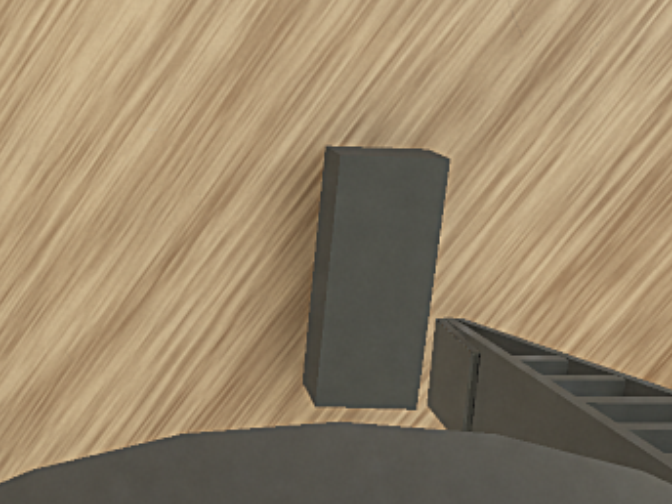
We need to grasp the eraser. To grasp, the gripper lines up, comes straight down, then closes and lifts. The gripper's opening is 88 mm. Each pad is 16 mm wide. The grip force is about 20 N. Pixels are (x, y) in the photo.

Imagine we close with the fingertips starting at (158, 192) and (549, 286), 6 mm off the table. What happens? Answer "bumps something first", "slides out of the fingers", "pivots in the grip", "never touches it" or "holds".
holds
